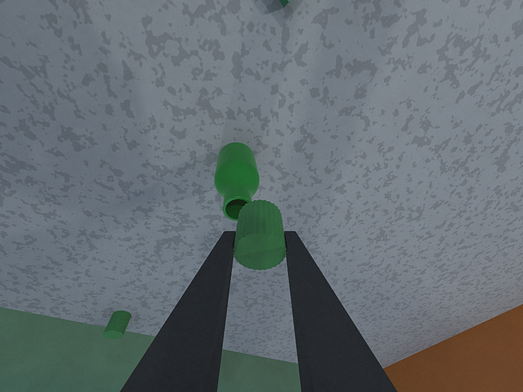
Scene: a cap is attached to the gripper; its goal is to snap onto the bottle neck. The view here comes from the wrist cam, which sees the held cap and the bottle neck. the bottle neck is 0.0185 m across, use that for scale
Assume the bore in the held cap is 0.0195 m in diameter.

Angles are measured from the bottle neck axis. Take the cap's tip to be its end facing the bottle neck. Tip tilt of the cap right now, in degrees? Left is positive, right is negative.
-7°
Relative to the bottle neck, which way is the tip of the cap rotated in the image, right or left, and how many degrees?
Right, 7 degrees
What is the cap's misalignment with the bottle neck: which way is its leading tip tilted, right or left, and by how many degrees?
Right, 7 degrees
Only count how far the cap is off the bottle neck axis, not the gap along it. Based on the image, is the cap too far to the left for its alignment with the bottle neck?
No
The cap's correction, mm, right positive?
-12.5 mm
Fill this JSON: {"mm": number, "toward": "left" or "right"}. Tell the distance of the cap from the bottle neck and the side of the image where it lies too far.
{"mm": 12.5, "toward": "right"}
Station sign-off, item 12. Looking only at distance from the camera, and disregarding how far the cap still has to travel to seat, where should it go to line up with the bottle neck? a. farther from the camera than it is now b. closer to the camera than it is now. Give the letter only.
b
